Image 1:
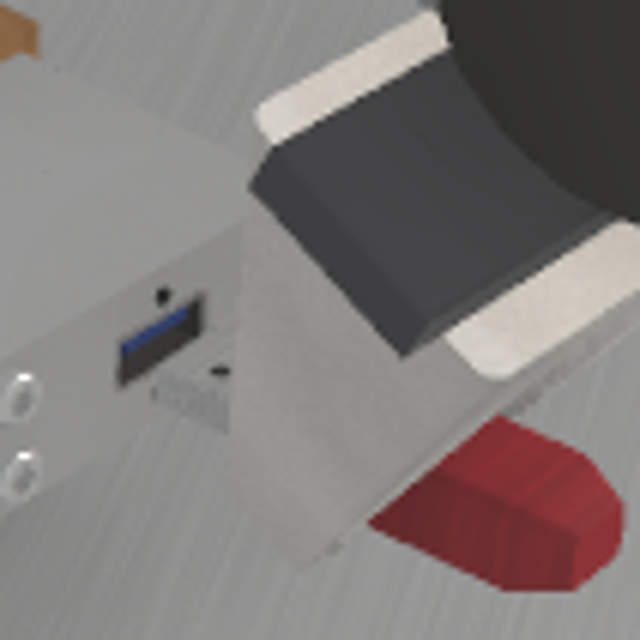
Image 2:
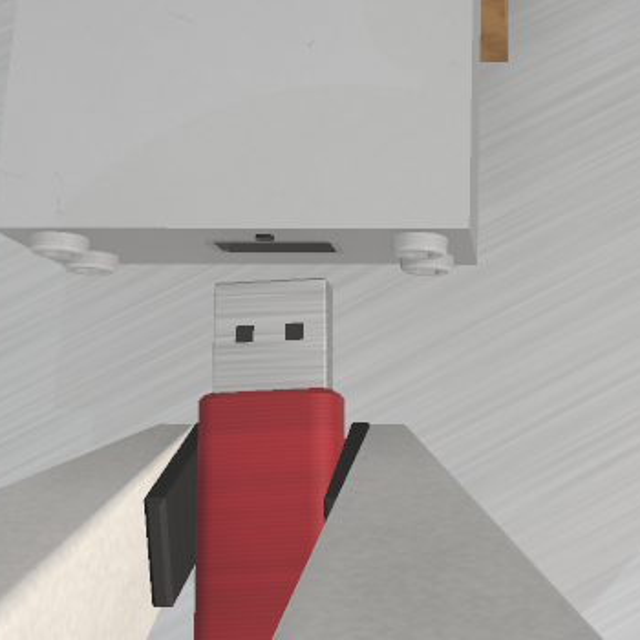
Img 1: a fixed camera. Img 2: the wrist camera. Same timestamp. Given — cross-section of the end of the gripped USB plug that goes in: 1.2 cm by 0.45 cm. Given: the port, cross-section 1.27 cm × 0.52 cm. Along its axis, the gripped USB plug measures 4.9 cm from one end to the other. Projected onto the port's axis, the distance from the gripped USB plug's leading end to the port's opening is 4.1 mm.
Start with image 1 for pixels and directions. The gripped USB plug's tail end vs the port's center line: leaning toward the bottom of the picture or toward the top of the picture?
Up

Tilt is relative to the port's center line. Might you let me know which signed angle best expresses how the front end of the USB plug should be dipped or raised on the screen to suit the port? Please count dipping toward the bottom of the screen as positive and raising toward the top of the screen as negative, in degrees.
-2°

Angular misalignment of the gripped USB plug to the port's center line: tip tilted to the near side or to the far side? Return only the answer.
Near side

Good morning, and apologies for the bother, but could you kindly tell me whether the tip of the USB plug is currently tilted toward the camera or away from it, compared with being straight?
Toward
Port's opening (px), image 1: (161, 341)
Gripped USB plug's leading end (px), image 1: (191, 358)
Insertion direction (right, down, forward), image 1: [-0.76, -0.46, 0.46]
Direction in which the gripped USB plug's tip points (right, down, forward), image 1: [-0.79, -0.43, 0.43]
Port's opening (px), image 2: (275, 246)
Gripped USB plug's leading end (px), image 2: (274, 283)
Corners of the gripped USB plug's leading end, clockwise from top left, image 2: (213, 282), (325, 276), (332, 284), (224, 290)
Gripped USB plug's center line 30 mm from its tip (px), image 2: (272, 572)
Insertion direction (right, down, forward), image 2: [0.00, -0.97, 0.26]
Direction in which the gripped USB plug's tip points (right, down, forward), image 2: [-0.05, -0.96, 0.26]
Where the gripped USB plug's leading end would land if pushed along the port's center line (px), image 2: (276, 247)
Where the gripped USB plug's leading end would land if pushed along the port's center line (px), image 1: (161, 343)

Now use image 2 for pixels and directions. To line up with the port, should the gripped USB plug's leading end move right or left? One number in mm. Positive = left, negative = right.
0
